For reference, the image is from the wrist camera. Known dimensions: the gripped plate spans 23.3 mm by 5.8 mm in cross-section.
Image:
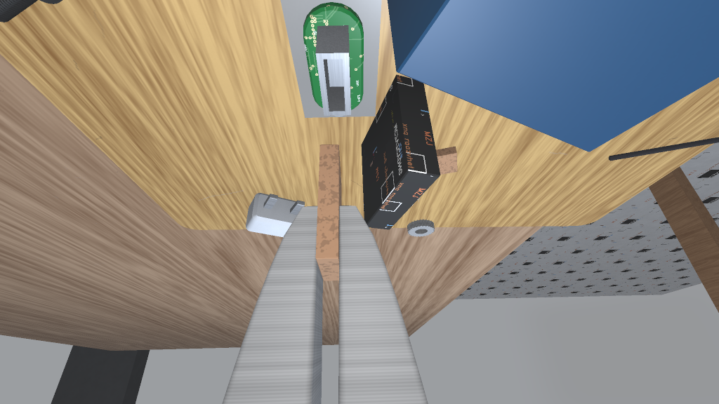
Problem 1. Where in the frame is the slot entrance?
(335, 87)
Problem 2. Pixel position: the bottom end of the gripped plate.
(331, 165)
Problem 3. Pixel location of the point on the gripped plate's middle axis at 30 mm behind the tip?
(330, 250)
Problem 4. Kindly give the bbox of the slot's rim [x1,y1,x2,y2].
[323, 59, 345, 111]
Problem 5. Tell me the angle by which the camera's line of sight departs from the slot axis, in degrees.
40.8°
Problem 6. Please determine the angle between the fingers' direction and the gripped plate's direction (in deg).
3.6°
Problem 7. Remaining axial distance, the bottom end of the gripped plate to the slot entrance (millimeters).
32.3 mm
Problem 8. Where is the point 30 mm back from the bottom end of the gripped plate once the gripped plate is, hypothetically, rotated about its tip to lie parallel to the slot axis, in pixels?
(330, 248)
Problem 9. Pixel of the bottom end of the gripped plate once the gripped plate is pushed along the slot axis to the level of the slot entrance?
(333, 97)
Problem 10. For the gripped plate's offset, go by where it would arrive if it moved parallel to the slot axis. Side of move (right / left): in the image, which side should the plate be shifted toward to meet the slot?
Right
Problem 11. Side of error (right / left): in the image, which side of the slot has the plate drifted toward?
Left
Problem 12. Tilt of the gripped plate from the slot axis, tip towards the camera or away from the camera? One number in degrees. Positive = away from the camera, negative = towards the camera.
-2.2
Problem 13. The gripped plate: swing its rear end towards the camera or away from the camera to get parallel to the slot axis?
towards
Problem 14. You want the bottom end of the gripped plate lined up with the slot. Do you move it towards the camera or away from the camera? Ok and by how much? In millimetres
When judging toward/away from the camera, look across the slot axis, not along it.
towards, 5.1 mm
